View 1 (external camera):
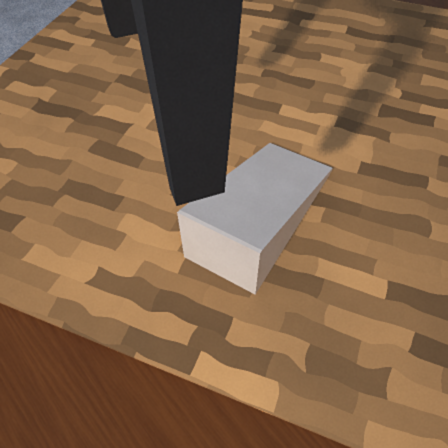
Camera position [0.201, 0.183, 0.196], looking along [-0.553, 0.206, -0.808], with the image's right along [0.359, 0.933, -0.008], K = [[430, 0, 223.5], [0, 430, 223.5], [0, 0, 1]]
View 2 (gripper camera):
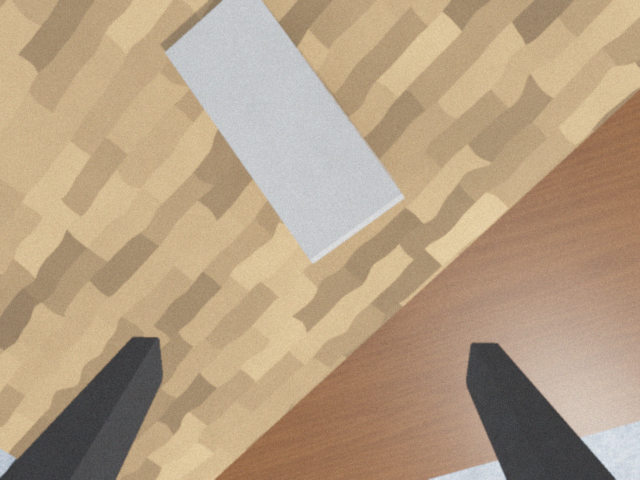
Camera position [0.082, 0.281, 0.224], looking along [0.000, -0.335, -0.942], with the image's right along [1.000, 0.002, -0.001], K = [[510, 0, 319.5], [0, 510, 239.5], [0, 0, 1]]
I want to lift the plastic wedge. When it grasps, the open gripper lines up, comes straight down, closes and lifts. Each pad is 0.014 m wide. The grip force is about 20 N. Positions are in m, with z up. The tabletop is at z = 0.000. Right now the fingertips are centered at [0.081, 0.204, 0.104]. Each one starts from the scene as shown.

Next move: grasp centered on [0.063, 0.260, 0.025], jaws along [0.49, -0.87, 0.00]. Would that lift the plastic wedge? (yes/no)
no

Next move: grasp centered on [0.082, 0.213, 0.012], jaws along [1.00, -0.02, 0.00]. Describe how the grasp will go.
It slips out as the fingers close.

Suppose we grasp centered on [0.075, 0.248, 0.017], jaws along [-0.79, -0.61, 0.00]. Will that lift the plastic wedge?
Yes.

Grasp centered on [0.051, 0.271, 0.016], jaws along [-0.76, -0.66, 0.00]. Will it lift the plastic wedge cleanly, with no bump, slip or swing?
No.

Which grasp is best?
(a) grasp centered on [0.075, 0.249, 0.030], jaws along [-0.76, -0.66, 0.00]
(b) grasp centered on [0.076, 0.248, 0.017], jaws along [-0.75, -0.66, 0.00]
(b)

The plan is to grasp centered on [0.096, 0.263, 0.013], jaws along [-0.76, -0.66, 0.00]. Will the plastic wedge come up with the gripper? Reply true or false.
false
